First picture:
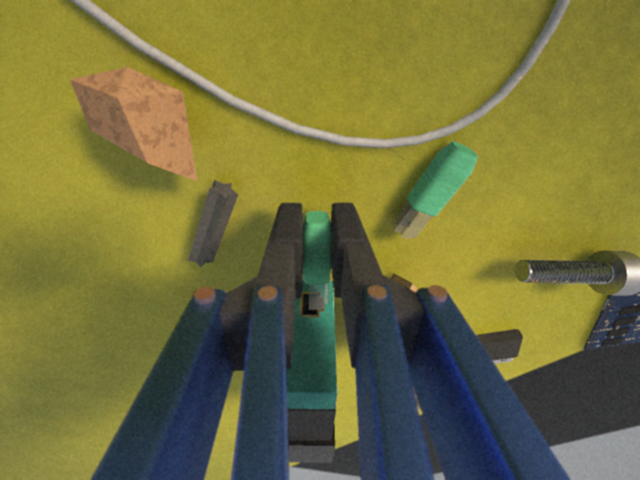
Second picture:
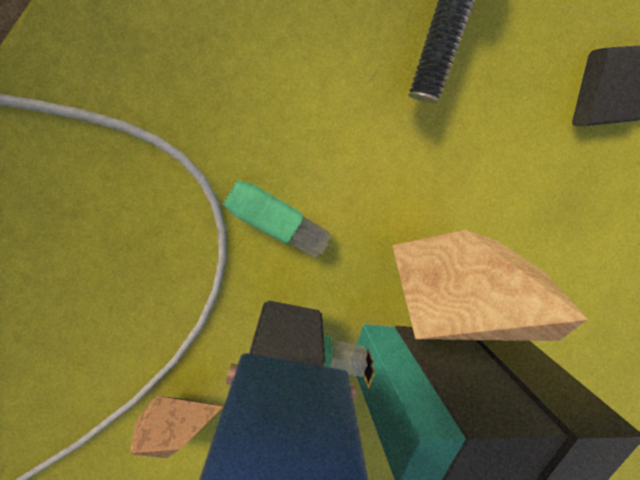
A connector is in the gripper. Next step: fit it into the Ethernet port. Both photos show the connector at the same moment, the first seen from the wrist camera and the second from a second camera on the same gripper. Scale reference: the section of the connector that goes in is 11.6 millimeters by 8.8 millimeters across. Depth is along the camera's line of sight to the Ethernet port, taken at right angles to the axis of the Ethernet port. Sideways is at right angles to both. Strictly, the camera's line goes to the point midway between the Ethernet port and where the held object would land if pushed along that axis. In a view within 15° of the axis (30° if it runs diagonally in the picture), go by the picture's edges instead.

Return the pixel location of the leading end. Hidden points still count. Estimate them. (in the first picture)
(316, 300)

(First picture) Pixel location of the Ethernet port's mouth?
(309, 304)

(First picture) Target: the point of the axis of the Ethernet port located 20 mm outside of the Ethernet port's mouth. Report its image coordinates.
(309, 276)

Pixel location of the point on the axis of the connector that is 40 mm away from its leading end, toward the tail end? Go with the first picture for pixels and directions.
(317, 226)

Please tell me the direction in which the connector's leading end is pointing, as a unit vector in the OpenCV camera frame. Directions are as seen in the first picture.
[-0.02, 0.85, 0.53]

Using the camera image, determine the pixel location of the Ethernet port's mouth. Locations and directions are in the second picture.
(366, 366)

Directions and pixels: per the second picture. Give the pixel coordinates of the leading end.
(362, 360)

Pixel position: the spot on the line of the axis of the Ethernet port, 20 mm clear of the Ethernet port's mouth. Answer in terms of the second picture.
(322, 364)

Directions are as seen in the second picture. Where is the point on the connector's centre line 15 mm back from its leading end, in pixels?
(329, 354)

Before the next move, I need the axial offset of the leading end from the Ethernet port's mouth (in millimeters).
2.5 mm

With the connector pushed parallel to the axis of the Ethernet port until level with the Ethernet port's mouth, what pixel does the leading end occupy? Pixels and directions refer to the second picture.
(368, 361)

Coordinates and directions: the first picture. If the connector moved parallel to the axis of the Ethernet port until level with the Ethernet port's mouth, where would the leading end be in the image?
(316, 303)

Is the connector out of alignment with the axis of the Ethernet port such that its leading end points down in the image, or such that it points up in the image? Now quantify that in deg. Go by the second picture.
Down, 6.4°

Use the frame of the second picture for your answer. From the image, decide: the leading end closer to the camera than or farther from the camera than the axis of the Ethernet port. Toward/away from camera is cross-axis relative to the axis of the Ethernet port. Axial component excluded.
Closer

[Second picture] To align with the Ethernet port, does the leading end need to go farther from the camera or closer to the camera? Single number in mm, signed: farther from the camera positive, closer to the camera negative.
1.8

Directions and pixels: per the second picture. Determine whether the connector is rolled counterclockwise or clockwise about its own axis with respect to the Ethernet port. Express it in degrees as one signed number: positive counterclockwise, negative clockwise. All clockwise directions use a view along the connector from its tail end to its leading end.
1.7

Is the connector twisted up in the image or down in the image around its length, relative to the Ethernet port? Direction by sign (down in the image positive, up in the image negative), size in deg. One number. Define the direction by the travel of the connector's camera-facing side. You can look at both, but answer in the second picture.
-1.7

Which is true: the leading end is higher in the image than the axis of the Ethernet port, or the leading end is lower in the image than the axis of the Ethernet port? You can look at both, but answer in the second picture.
Higher

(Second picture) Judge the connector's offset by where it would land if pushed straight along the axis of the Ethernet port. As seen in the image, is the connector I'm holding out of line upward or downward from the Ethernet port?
upward

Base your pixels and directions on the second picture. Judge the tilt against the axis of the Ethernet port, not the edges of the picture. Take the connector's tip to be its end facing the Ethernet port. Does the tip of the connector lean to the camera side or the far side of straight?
It leans to the camera side, by 7.1°.

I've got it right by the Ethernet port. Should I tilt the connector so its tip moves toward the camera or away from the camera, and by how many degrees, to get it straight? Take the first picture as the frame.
Tip away from the camera, 9.6°

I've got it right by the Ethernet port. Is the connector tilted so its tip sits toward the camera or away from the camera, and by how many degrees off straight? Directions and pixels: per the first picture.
Tip toward the camera, 9.6°
